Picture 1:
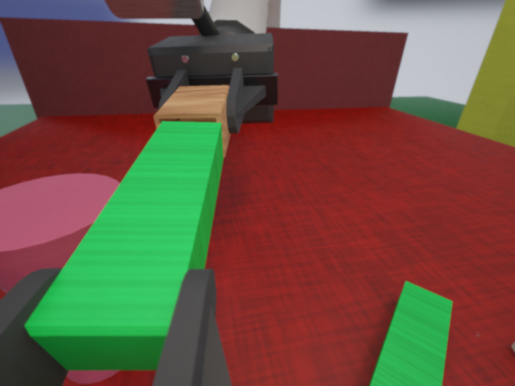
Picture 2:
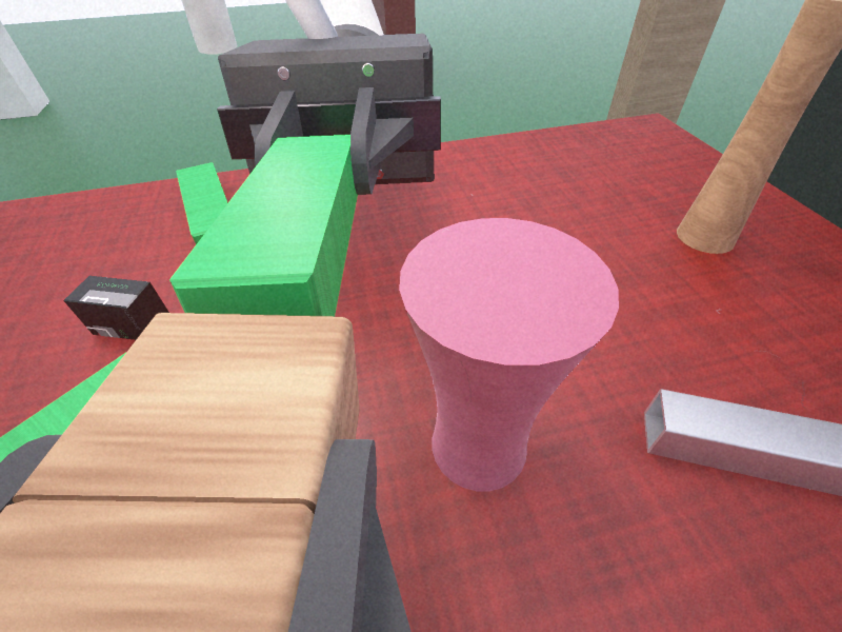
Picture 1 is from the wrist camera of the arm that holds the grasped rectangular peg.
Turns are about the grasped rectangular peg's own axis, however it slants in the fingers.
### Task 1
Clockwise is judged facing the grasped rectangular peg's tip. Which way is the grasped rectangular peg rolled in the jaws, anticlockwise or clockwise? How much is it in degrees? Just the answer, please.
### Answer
0°
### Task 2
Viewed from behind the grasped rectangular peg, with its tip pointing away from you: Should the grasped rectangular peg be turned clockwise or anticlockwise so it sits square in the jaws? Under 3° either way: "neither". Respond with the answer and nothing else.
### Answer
neither
